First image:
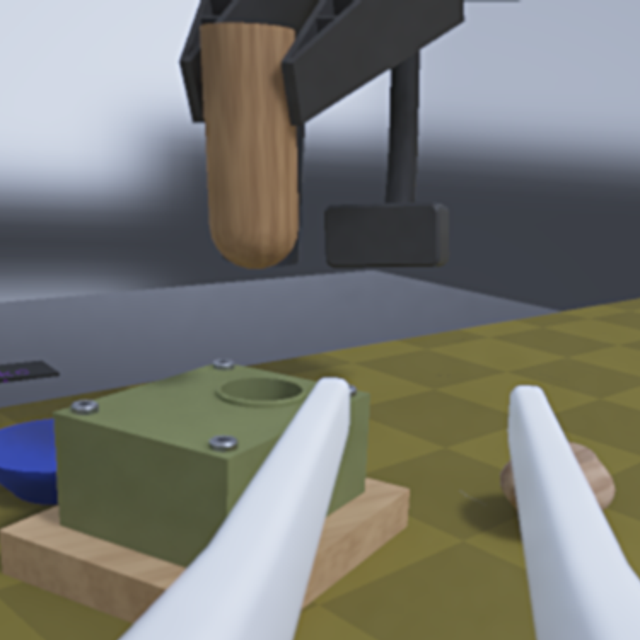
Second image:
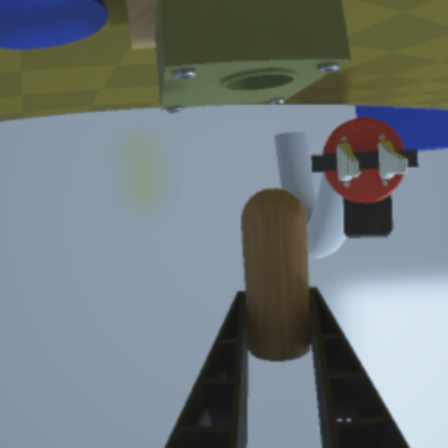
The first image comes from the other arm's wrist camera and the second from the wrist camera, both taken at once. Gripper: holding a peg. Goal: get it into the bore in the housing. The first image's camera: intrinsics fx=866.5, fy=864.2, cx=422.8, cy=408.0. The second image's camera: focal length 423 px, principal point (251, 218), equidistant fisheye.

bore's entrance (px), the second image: (259, 83)
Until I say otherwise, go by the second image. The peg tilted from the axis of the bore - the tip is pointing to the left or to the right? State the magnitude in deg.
3 degrees right
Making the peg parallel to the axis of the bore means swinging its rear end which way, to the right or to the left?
right
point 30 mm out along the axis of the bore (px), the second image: (269, 171)
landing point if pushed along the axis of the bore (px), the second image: (260, 86)
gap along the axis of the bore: 36 mm
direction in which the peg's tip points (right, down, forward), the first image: [-0.02, 0.96, 0.29]
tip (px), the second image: (271, 188)
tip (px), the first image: (255, 268)
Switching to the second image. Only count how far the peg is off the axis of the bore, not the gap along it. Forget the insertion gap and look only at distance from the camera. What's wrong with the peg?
Too far from the camera.
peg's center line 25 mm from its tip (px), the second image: (275, 259)
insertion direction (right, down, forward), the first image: [-0.07, 0.95, 0.30]
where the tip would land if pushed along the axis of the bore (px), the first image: (253, 395)
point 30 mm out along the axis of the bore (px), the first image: (263, 286)
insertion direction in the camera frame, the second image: [-0.11, -0.99, -0.10]
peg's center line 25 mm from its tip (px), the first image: (252, 172)
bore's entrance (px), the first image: (261, 388)
